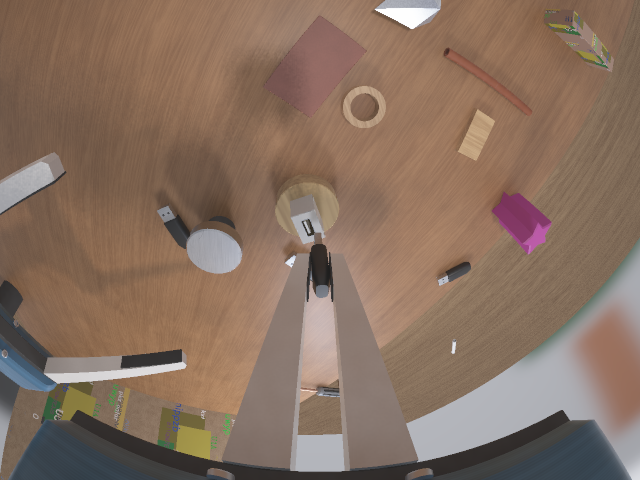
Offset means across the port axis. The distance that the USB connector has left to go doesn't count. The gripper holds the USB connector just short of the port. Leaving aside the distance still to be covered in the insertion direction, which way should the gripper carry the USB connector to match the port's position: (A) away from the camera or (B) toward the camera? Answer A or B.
B

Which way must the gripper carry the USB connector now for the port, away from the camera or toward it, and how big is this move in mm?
Toward the camera, 4.5 mm.

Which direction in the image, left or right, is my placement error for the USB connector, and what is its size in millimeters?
Right, 4.4 mm

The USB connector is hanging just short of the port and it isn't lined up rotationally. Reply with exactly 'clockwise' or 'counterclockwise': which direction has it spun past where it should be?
clockwise

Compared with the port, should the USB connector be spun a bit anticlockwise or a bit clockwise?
anticlockwise

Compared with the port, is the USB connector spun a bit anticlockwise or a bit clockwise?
clockwise

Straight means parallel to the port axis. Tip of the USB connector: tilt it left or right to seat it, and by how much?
Left by 2°

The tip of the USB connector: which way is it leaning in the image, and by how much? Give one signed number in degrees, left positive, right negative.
-2°

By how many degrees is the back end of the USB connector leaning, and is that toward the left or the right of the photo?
2°, toward the left.
